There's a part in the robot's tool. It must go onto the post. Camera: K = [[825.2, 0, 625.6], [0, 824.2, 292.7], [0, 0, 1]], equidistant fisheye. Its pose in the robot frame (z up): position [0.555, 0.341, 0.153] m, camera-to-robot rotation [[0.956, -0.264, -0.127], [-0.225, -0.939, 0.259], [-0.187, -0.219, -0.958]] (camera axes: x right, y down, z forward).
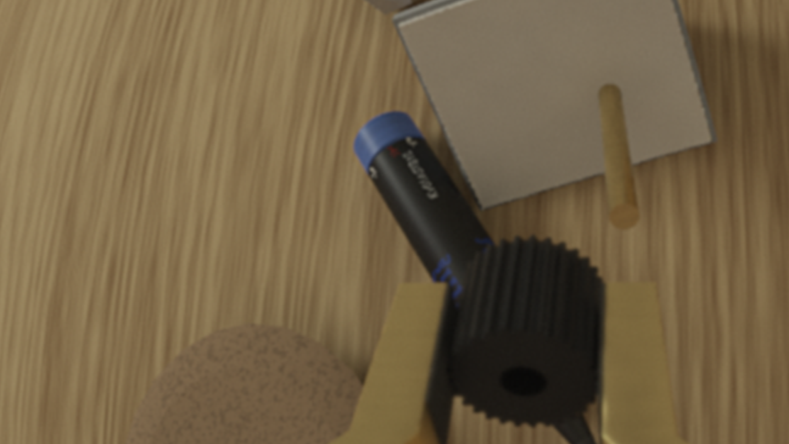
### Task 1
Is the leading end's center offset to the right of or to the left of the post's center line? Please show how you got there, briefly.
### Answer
Leading end at [533, 288], post at [624, 216]
Gap along the axis ≈ 35.0 mm
Pushed straight on, it lands at [538, 172]
Its miss has a component of 83.8 px left
Scale that way ≈ 5.33 px/mm
Offset = 83.8 / 5.33 = 15.7 mm
Final answer: left

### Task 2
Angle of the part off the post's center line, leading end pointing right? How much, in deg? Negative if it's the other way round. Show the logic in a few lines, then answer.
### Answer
Leading end at [533, 288]
10 mm back along its center line: [528, 338]
If it were straight, that would be at [532, 332]
The difference has a component of 5.0 px left
At about 7.09 px/mm, that's 5.0 / 7.09 = 0.7 mm
Its tail end leans asin(0.7 / 10) = 4° that way, so its leading end points right
Final answer: +4

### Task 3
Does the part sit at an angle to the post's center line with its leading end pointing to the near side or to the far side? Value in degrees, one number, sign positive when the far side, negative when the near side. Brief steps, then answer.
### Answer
Leading end at [533, 288]
10 mm back along its center line: [528, 338]
If it were straight, that would be at [532, 332]
The difference has a component of 6.1 px to the far side
At about 5.39 px/mm, that's 6.1 / 5.39 = 1.1 mm
Its tail end leans asin(1.1 / 10) = 6° that way, so its leading end points to the near side
Final answer: -6

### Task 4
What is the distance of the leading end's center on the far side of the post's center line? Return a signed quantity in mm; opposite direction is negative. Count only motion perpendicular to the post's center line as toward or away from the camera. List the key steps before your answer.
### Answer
Leading end at [533, 288], post at [624, 216]
Gap along the axis ≈ 35.0 mm
Pushed straight on, it lands at [538, 172]
Its miss has a component of 48.6 px to the near side
Scale that way ≈ 4.54 px/mm
Offset = 48.6 / 4.54 = 10.7 mm
Final answer: -10.7

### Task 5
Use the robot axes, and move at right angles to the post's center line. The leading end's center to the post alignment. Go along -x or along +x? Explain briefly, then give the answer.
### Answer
Move right ≈ 15.7 mm, along [0.96, -0.17, -0.22]
Move to the far side ≈ 10.7 mm, along [-0.28, -0.58, -0.77]
x: 15.7 × 0.96 + 10.7 × -0.28 = 12.1 mm
Final answer: +x

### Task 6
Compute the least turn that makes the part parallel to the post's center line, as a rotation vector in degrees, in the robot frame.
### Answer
[-5, 3, 5]

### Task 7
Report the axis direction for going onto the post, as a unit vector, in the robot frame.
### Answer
[0.00, 0.80, -0.60]

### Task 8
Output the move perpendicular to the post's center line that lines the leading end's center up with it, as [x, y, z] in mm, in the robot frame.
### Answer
[12.1, -8.8, -11.7]
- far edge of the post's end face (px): [624, 229]
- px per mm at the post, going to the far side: 4.4
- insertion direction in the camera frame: [-0.07, -0.62, 0.78]
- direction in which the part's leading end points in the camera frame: [0.00, -0.70, 0.71]
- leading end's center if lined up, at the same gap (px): [638, 337]
